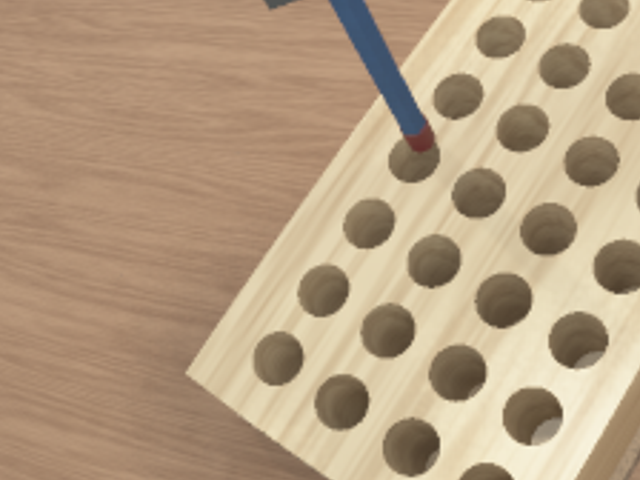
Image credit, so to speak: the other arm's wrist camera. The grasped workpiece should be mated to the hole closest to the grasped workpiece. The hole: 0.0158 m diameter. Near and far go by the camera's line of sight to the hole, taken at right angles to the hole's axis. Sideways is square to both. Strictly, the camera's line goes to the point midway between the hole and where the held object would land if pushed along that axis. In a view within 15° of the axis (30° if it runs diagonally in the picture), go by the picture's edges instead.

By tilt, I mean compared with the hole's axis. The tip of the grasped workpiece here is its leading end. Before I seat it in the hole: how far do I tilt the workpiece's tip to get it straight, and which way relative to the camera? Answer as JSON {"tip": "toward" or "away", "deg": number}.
{"tip": "toward", "deg": 2}

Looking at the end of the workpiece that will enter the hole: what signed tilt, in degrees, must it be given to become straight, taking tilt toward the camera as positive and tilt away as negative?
2°

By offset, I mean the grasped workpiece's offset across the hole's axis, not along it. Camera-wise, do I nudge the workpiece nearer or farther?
nearer

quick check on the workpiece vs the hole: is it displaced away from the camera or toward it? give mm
away from the camera, 2 mm

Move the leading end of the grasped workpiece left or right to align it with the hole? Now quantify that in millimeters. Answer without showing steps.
left, 5 mm
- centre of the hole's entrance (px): (414, 158)
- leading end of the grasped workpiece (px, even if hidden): (422, 140)
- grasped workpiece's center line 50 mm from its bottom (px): (373, 50)
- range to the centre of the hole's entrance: 30.2 cm
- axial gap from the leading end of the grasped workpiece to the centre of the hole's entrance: 2 mm
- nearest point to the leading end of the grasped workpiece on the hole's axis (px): (412, 155)
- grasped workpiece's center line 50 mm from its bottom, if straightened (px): (369, 47)
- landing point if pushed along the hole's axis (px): (424, 144)
